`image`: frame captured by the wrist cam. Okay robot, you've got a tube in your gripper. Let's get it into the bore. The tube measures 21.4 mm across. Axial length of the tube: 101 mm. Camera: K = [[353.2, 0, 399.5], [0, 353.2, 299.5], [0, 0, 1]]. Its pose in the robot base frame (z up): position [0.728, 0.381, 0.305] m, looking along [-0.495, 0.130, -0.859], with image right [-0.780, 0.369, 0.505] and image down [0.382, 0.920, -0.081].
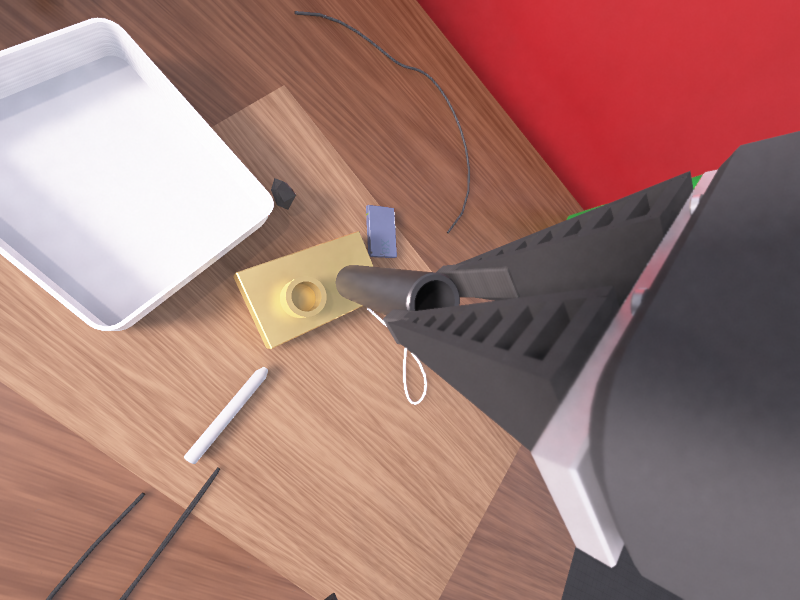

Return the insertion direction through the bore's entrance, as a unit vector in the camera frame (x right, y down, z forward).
[-0.50, 0.08, 0.86]
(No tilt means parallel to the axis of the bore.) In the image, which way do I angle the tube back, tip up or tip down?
Tip down
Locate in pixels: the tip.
(352, 282)
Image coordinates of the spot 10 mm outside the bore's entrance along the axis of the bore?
(310, 295)
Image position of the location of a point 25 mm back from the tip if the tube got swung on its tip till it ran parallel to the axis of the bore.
(370, 276)
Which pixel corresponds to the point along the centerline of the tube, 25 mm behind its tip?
(366, 285)
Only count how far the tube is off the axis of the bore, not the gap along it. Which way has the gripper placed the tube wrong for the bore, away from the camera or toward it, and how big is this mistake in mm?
Away from the camera, 10.7 mm.
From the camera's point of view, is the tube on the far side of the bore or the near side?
The far side
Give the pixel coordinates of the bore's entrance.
(306, 296)
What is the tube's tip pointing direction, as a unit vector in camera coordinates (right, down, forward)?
[-0.40, -0.12, 0.91]
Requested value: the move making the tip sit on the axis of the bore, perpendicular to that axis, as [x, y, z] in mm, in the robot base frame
[10.6, -1.4, 0.0]
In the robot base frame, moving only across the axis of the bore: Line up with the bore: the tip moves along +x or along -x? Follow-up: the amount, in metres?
0.0106 m +x
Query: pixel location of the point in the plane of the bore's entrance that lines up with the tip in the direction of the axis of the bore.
(320, 292)
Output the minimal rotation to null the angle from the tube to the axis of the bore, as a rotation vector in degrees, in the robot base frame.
[8, -10, 0]
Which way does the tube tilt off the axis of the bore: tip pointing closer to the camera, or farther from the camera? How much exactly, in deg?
10° farther
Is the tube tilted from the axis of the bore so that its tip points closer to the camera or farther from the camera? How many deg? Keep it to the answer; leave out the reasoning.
10° farther
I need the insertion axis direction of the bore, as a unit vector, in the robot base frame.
[0.00, 0.00, -1.00]
